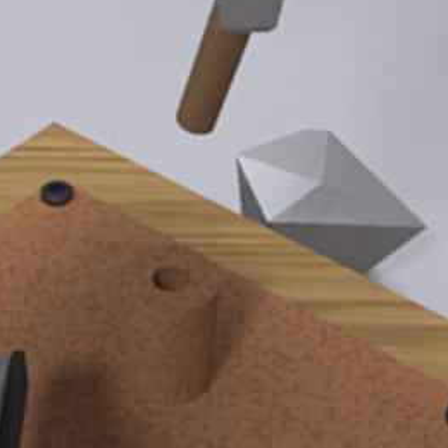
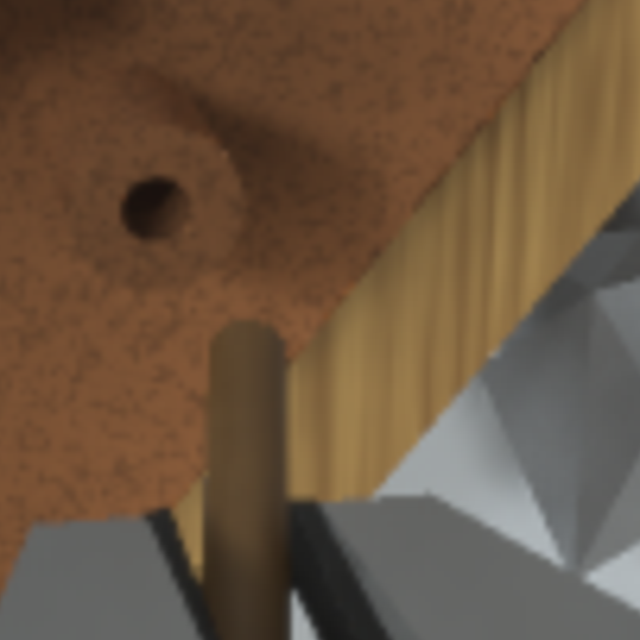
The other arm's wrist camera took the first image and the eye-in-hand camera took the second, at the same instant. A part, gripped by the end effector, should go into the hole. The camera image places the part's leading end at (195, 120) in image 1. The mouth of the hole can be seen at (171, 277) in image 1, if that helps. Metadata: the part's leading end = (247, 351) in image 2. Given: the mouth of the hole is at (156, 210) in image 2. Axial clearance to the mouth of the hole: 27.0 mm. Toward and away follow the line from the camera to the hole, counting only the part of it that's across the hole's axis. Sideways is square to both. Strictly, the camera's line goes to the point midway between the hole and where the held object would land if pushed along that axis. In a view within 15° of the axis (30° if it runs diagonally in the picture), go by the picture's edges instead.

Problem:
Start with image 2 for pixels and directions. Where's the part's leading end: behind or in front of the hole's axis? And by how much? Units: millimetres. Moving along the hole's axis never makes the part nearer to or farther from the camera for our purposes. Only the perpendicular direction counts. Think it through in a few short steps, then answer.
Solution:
Image 2: tip at (247, 351), hole at (156, 210)
Image 1: tip at (195, 120), hole at (171, 277)
Let g be the gap along the axis, d the offset away from image 2's camera, and s the offset to the right in image 2
s ≈ 1.3 mm
In image 2 it looks 12.3 mm out along the axis: 0.32 g + 0.95 d - 0.01 s = 12.3
In image 1 it looks 21.4 mm out along the axis: 0.72 g + 0.3 d + 0.62 s = 21.4
Solving: g = 27.0 mm, d = 3.9 mm
Answer: Behind, 3.9 mm
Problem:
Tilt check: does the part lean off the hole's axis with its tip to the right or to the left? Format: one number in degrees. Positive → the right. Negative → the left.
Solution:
+15
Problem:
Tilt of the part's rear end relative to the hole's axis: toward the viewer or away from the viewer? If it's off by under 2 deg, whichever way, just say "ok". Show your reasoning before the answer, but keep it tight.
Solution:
Tip at (247, 351)
30 mm back along its center line: (245, 619)
If it were straight, that would be at (339, 526)
The difference has a component of 52.6 px away from the viewer
At about 14.39 px/mm, that's 52.6 / 14.39 = 3.7 mm
Its rear end leans asin(3.7 / 30) = 7° that way, so its tip points toward the viewer
Answer: Away
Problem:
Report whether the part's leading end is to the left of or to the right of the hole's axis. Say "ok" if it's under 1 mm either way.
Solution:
Right
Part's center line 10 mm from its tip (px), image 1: (215, 65)
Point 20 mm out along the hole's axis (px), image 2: (194, 286)
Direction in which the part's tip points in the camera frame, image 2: [0.09, -0.57, 0.81]
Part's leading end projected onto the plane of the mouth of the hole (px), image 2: (189, 240)
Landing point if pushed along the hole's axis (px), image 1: (189, 265)
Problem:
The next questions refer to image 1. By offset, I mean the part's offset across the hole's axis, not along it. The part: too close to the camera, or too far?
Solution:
Too far
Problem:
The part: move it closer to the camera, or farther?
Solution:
Closer
